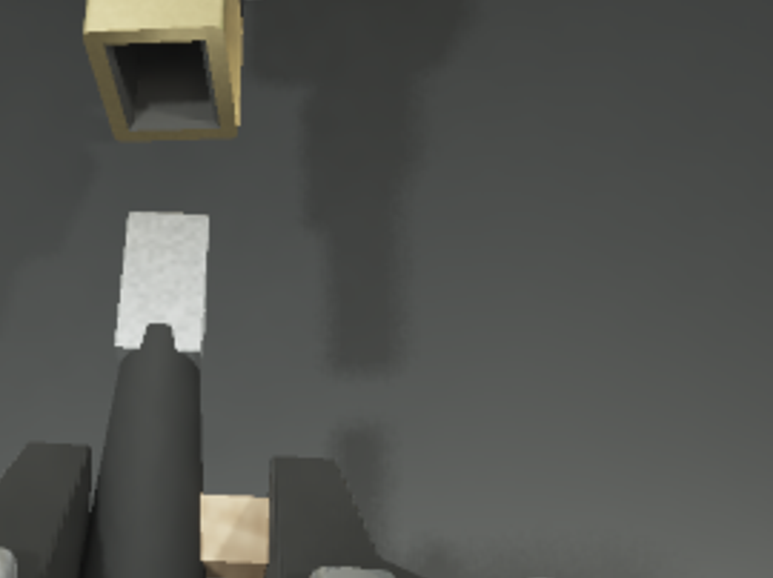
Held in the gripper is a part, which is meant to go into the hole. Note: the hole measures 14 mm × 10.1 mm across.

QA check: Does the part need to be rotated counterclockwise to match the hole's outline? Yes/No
Yes
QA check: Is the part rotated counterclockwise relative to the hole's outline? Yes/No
No
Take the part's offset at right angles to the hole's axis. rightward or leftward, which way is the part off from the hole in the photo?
rightward
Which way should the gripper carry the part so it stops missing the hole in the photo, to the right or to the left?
It should carry it to the left.
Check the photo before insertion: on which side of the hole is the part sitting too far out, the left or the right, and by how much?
The right, 2.0 mm
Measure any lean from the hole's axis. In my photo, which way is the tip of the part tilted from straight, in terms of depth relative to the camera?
Away from the camera
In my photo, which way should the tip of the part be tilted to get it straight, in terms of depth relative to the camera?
Toward the camera
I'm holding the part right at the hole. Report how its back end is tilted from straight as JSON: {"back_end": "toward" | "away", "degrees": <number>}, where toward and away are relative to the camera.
{"back_end": "toward", "degrees": 3}
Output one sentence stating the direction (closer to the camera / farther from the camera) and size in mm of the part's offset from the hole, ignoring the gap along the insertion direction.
The part is 9.5 mm farther from the camera.
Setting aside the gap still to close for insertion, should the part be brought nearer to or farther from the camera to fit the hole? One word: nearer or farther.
nearer
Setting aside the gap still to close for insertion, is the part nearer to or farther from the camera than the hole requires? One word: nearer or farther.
farther
